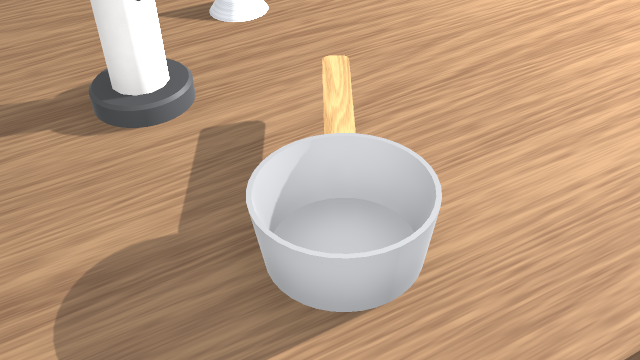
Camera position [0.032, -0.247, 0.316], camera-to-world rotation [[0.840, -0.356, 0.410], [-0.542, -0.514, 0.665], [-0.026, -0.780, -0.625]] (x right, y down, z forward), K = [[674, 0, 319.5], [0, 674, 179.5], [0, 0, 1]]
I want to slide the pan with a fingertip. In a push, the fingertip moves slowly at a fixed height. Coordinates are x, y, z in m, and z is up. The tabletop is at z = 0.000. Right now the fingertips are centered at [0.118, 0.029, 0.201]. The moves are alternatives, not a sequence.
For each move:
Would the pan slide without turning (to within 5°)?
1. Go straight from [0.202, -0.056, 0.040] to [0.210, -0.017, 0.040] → Yes.
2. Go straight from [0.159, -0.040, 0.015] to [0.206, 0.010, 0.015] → Yes.
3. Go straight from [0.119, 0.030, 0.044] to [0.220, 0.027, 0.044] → Yes.
